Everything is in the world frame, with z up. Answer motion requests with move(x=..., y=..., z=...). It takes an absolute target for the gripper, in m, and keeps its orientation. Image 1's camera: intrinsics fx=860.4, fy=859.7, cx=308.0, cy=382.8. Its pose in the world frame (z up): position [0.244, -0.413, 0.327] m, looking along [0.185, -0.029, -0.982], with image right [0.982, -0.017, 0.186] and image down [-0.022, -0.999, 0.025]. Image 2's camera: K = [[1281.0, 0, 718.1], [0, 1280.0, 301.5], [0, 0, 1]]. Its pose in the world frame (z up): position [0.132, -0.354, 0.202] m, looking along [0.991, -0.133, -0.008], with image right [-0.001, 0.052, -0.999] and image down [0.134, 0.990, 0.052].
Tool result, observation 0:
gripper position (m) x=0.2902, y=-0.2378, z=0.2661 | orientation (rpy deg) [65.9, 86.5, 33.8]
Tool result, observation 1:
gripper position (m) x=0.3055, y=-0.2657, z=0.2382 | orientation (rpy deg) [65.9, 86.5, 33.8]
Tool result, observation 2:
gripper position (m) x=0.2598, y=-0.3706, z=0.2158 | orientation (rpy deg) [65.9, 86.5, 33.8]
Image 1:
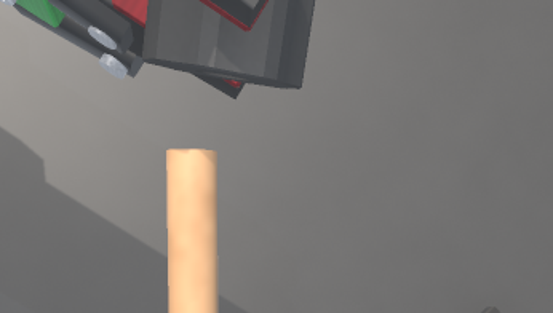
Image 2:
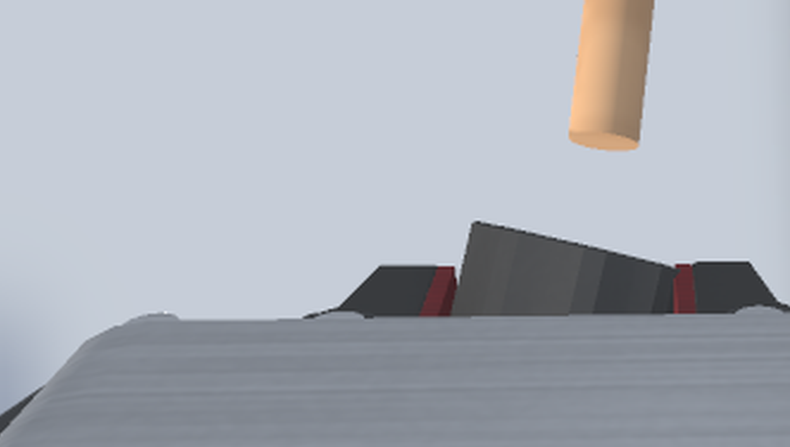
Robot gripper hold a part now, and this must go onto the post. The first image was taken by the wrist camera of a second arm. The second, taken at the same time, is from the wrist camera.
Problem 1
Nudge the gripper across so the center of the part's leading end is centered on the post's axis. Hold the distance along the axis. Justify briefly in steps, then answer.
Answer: Now at x=0.2598, y=-0.3706, z=0.2158
Move by x=-0.0039, y=0.0003, z=-0.0016
x: 0.2598 - 0.0039 = 0.2559
y: -0.3706 + 0.0003 = -0.3703
z: 0.2158 - 0.0016 = 0.2142
Final answer: move(x=0.2559, y=-0.3703, z=0.2142)

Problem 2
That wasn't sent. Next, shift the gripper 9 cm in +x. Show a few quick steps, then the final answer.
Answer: Now at x=0.2598, y=-0.3706, z=0.2158
Move by x=0.0900, y=0.0000, z=0.0000
x: 0.2598 + 0.0900 = 0.3498
y: -0.3706 + 0.0000 = -0.3706
z: 0.2158 + 0.0000 = 0.2158
Final answer: move(x=0.3498, y=-0.3706, z=0.2158)

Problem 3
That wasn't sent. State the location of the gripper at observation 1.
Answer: x=0.3055, y=-0.2657, z=0.2382
